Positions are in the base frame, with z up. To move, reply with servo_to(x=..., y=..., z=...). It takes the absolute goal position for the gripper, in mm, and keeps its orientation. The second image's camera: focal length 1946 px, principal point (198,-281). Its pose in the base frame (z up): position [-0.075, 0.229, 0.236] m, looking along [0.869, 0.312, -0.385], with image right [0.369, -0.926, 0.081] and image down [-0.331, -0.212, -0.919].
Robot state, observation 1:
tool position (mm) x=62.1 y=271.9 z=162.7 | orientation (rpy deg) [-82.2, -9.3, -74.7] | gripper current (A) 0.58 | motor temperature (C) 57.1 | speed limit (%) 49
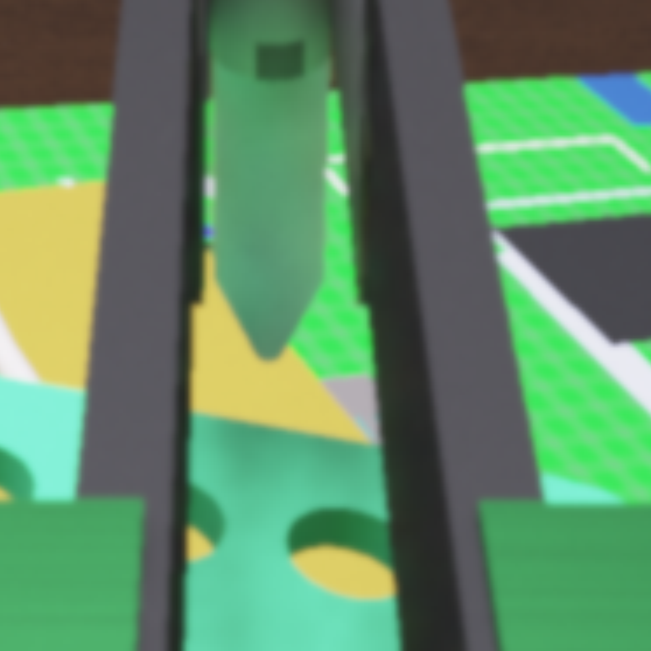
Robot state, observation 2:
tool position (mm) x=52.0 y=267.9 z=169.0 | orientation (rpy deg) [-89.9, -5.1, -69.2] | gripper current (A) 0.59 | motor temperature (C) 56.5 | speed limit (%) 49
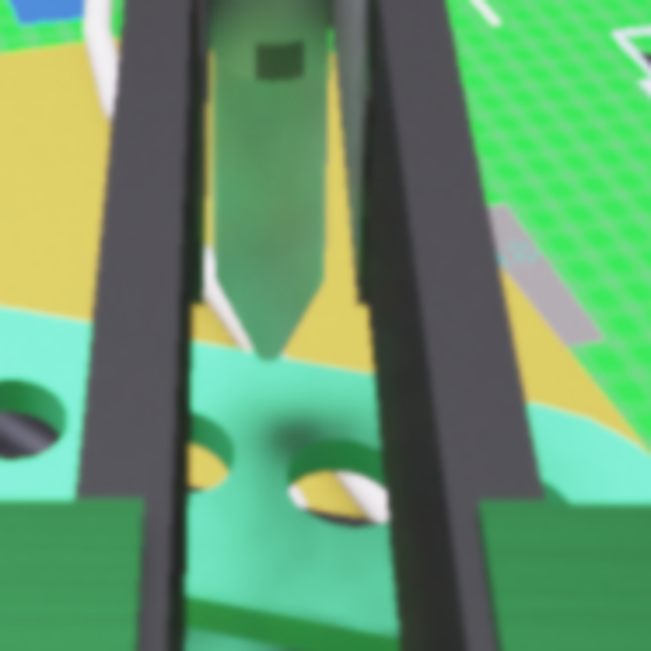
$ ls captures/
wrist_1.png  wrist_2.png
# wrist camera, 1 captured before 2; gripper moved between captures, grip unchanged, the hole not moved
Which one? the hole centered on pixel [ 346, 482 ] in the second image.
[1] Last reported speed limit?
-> 49%
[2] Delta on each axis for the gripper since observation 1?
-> x=-10.1 y=-4.0 z=6.3
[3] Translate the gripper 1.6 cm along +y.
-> servo_to(x=52.0, y=283.9, z=169.0)
